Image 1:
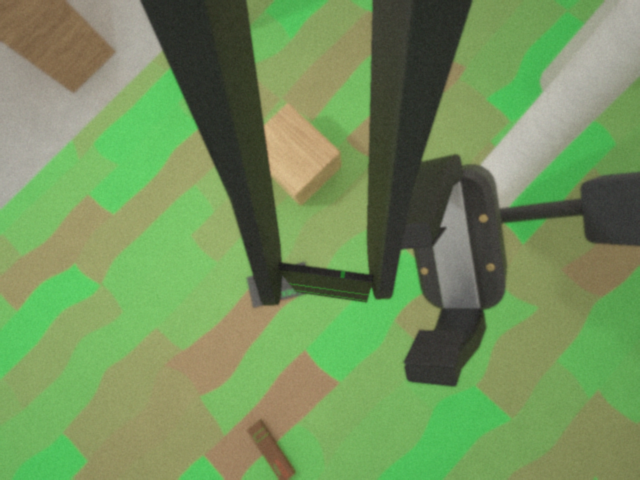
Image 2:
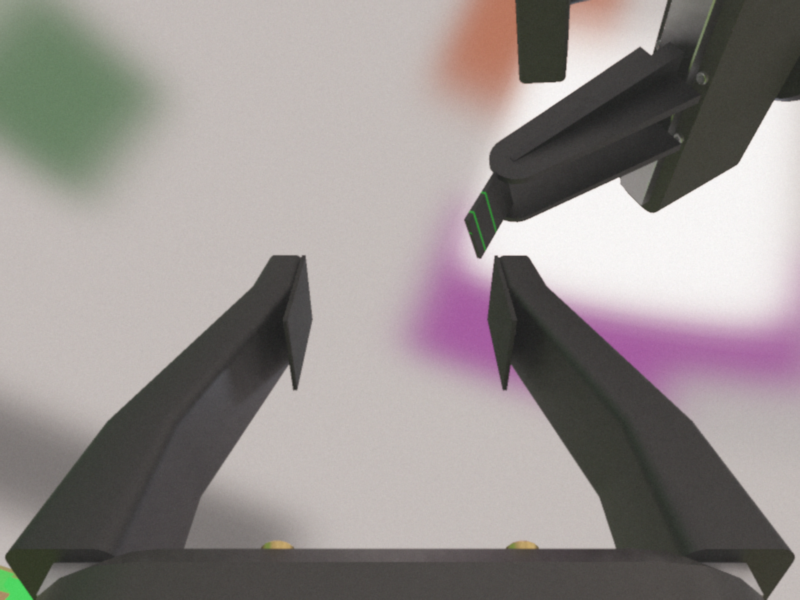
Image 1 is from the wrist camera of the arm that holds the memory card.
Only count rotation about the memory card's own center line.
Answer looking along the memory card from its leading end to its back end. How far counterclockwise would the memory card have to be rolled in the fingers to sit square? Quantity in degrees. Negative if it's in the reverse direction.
-12.1
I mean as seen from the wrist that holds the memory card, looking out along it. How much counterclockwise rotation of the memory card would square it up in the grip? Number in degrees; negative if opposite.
12.1
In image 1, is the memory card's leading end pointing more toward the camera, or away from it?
away
